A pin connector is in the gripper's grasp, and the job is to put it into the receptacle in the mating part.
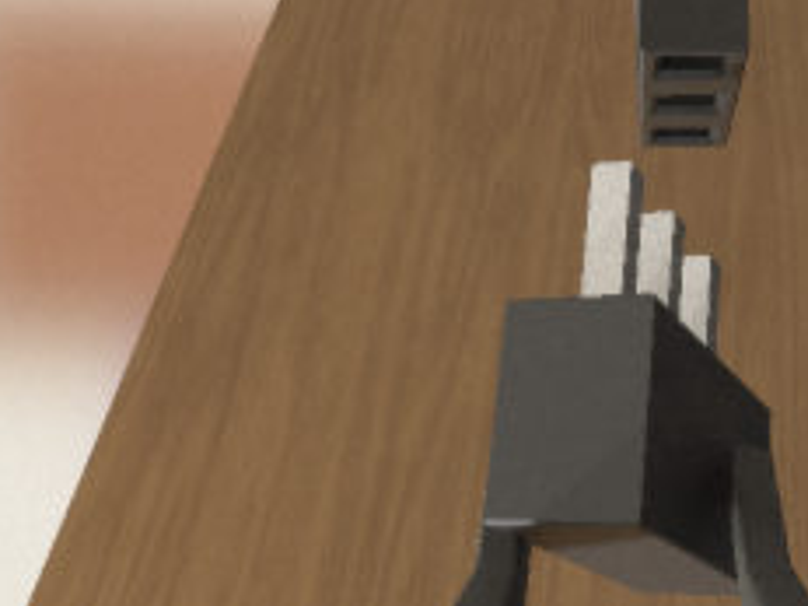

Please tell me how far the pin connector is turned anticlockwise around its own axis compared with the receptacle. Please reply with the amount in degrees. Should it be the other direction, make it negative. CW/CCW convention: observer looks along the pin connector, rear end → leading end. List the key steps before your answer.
Across its leading end, its midline runs from x=643, y=220 to x=679, y=218
Matched to the receptacle, that would run from x=642, y=218 to x=680, y=220
So it's rolled about 20° anticlockwise
Final answer: 20

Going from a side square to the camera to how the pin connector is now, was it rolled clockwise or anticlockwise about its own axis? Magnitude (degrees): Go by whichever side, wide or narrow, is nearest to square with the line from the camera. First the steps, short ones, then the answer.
Across its leading end, its midline runs from x=643, y=220 to x=679, y=218
Square to the camera, that would run from x=642, y=218 to x=680, y=220
So it's rolled about 20° anticlockwise
Final answer: Anticlockwise, 20°

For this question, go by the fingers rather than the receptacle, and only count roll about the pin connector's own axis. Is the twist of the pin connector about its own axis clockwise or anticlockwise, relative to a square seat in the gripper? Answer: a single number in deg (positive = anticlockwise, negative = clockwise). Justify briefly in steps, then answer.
Across its leading end, its midline runs from x=643, y=220 to x=679, y=218
Square in the fingers, that would run from x=642, y=218 to x=680, y=220
So it's rolled about 19° anticlockwise
Final answer: 19

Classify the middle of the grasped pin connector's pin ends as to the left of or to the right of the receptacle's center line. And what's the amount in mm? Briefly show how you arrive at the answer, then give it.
Leading end at x=661, y=219, receptacle at x=688, y=105
Gap along the axis ≈ 11.3 mm
Pushed straight in, it lands at x=658, y=104
Its miss has a component of 29.4 px to the left
Scale that way ≈ 10.3 px/mm
Offset = 29.4 / 10.3 = 2.9 mm
Final answer: Left, 2.9 mm

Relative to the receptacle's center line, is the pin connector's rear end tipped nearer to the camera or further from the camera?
Nearer

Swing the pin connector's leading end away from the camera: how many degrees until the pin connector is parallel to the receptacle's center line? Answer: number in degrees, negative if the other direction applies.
-10

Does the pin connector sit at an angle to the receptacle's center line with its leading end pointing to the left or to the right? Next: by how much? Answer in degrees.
Right, 5°
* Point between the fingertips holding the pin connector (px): x=631, y=470
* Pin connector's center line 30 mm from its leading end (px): x=640, y=538
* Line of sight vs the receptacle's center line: 74°
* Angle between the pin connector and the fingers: 46°
